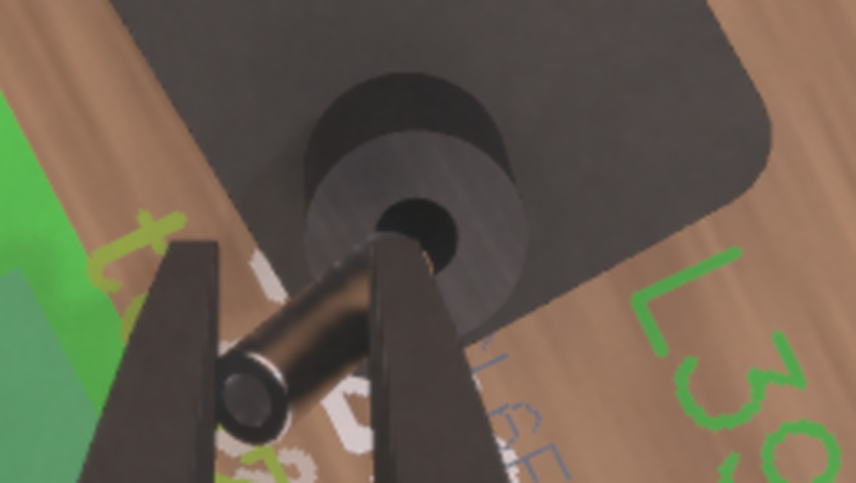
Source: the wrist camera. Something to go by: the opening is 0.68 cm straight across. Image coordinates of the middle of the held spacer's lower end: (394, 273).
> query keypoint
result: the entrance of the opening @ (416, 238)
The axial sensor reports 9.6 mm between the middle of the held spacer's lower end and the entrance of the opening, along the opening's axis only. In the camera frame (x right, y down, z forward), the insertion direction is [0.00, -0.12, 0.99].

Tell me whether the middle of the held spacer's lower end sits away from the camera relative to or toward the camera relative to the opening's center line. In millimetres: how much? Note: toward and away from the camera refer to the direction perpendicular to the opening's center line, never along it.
toward, 1.4 mm
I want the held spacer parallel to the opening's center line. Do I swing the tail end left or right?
right
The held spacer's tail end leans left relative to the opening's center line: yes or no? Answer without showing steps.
yes
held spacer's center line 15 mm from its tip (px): (303, 350)
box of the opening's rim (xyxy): [373, 198, 458, 279]
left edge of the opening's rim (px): (373, 244)
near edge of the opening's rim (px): (410, 198)
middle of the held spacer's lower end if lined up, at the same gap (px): (423, 286)
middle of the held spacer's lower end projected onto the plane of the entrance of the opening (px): (388, 225)
